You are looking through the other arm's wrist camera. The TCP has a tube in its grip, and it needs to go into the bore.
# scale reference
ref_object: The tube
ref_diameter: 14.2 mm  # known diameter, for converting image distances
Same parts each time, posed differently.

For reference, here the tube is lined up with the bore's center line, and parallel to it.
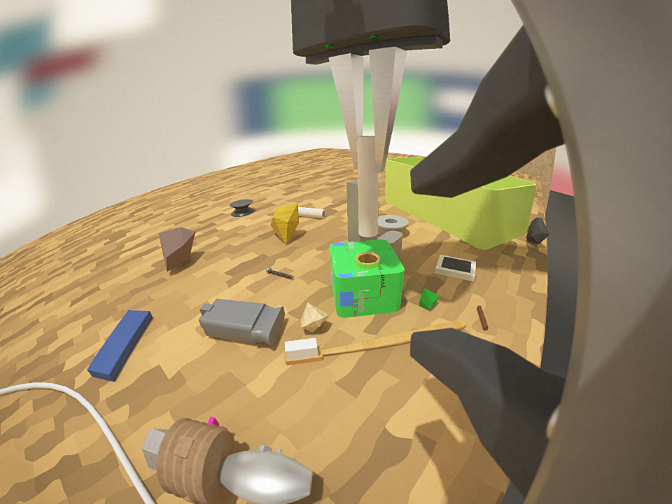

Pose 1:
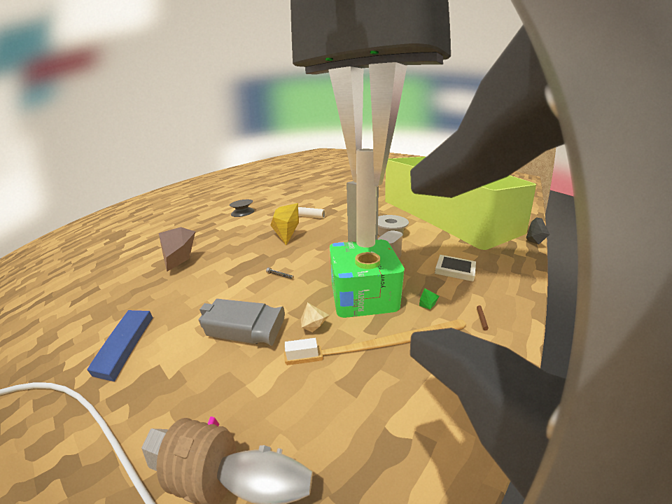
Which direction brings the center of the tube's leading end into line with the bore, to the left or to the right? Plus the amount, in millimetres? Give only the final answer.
1.6 mm right

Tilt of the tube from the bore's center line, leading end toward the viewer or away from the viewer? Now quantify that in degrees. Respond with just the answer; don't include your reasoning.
2 deg away

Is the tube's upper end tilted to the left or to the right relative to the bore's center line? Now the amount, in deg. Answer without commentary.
1 deg right

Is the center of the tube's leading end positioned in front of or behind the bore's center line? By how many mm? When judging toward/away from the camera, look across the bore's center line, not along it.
2.7 mm behind
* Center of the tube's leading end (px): x=365, y=243
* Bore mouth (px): x=367, y=257

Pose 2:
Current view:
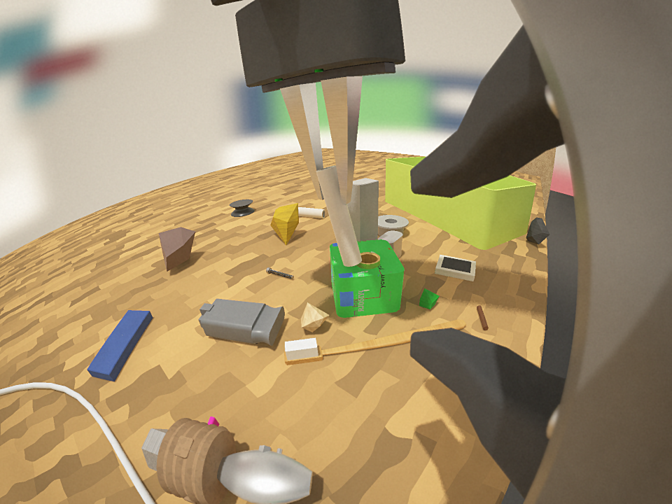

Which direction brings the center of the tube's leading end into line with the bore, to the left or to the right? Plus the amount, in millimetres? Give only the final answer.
11.6 mm right

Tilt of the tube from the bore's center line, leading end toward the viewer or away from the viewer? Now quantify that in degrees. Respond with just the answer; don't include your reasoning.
4 deg toward

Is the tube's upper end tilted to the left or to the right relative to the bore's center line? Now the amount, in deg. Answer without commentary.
14 deg left

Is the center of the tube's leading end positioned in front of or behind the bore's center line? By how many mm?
10.5 mm in front
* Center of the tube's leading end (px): x=352, y=261
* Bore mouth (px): x=367, y=257

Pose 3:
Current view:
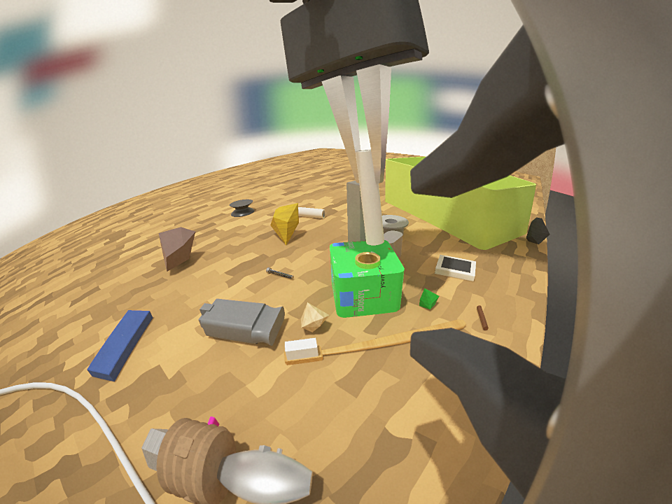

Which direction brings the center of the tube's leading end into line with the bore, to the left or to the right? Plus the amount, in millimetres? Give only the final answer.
5.6 mm left

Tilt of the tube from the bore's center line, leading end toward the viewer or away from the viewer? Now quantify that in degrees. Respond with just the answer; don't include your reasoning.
4 deg toward

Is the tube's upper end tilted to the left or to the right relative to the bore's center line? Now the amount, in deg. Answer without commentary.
6 deg left

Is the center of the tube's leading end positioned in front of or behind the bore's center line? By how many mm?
7.9 mm behind
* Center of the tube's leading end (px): x=375, y=241
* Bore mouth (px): x=367, y=257

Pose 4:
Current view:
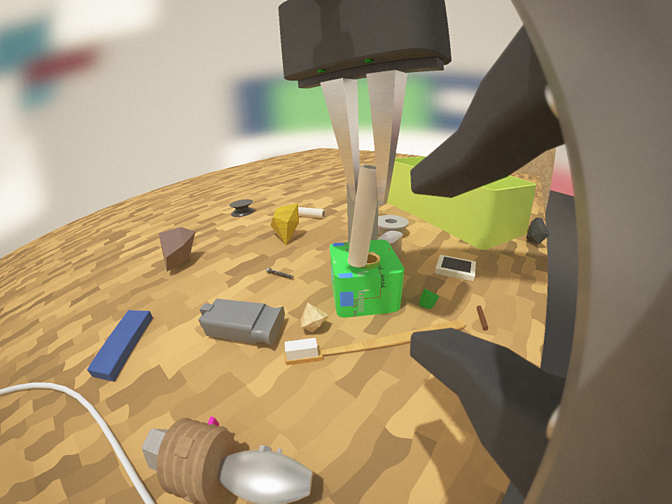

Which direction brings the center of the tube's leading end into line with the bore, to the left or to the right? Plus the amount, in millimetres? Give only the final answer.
8.1 mm right

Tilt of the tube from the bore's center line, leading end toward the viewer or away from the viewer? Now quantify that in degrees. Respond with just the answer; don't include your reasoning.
3 deg away

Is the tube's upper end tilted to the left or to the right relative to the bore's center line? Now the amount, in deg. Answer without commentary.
8 deg right

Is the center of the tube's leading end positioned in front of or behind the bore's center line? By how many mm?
11.4 mm in front
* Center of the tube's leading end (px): x=357, y=261
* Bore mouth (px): x=367, y=257
